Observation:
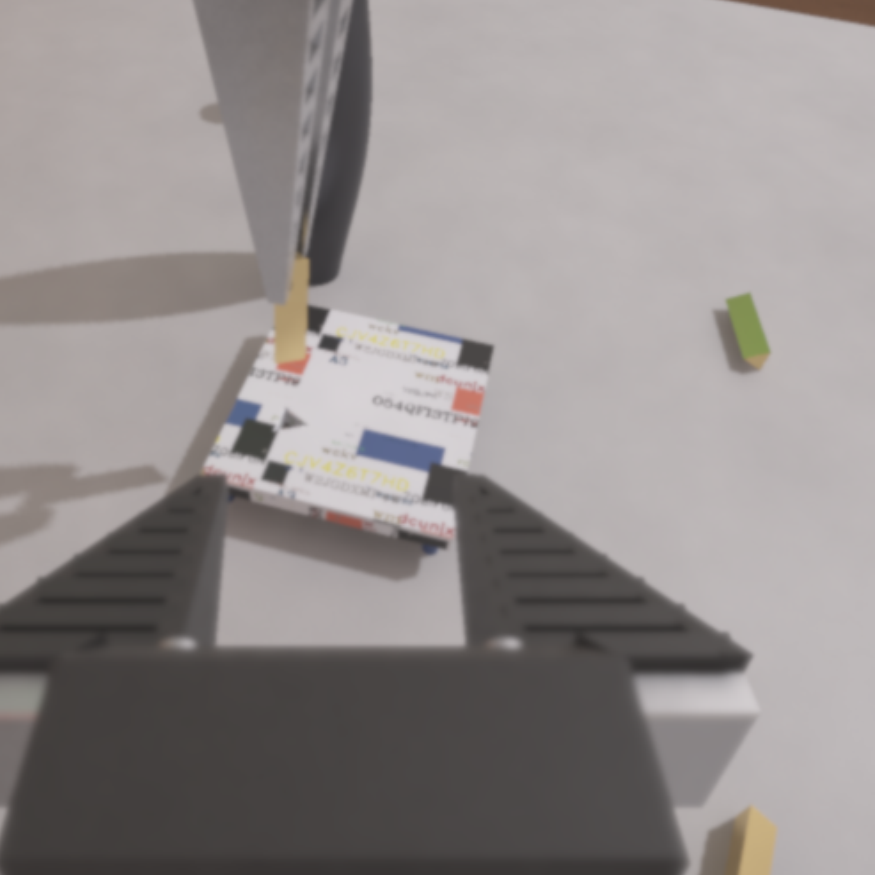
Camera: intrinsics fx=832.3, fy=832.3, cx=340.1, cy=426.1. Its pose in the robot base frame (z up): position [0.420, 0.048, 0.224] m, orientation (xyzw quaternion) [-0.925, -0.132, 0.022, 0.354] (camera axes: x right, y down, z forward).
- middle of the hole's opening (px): x=289, y=420
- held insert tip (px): x=287, y=355
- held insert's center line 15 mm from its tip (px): x=288, y=315
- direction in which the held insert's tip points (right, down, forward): [-0.06, 0.68, 0.73]
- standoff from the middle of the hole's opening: 27.1 mm
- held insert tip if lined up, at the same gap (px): x=289, y=357
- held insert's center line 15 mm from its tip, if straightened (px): x=287, y=316
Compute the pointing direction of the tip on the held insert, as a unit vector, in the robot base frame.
[0.00, -0.02, -1.00]
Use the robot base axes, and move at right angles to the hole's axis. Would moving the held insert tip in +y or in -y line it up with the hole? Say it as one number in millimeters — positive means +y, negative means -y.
-0.4
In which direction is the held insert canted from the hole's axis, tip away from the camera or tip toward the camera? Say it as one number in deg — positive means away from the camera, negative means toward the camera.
-1
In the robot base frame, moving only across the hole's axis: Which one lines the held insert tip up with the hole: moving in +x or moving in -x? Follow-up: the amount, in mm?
0.7 mm +x
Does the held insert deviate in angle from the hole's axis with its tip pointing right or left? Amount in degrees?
0 degrees
